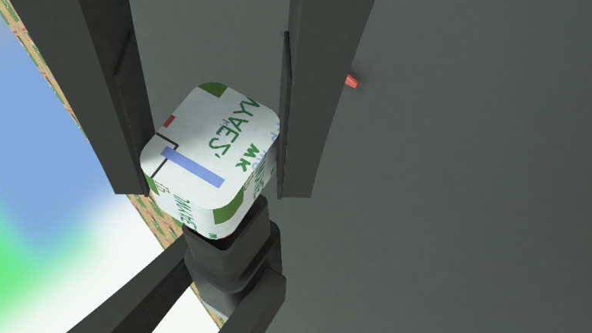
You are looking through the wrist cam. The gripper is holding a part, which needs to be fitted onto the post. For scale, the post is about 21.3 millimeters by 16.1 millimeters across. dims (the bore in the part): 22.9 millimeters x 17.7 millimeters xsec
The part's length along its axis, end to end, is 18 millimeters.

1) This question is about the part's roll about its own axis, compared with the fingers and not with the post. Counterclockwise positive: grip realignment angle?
+31°

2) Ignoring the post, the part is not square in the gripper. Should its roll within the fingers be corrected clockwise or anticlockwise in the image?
Anticlockwise

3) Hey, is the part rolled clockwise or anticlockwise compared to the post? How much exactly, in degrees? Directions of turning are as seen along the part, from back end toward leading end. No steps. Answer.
Anticlockwise, 3 deg

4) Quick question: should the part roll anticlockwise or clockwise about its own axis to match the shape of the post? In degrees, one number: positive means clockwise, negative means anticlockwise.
3

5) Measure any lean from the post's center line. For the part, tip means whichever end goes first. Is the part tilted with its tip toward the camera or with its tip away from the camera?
It's tilted 10° with its tip away from the camera.

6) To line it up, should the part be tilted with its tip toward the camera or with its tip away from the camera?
Tilt it 10° with its tip toward the camera.

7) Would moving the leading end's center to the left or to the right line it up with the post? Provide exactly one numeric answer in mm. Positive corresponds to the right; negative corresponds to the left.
0.1

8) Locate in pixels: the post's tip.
(225, 214)

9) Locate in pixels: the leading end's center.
(216, 179)

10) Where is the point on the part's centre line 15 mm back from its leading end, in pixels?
(212, 149)

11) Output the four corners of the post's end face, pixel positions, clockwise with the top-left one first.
(224, 174), (271, 199), (225, 259), (178, 229)

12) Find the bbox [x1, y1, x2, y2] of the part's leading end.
[146, 120, 282, 248]

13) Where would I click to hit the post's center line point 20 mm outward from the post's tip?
(214, 172)

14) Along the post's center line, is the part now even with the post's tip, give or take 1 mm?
No

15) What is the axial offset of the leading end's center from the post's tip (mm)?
16.8 mm

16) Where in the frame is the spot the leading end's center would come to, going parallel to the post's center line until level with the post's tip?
(224, 214)

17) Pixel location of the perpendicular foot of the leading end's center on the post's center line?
(216, 179)

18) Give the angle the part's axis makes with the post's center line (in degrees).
10 deg
